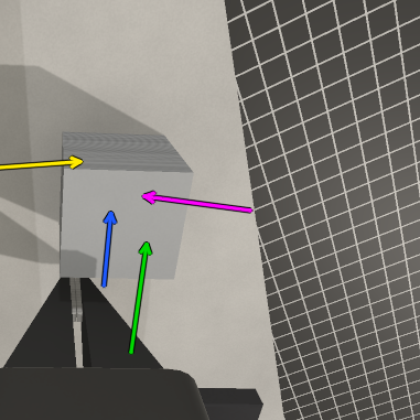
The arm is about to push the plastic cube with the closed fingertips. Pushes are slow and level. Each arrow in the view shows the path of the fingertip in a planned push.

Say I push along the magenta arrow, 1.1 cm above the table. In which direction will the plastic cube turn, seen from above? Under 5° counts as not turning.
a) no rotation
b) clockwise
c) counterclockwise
a

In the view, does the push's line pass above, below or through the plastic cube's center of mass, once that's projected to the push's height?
Through it

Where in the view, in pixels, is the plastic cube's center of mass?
(115, 201)

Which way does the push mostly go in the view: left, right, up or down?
left

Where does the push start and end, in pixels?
From (250, 210) to (144, 196)
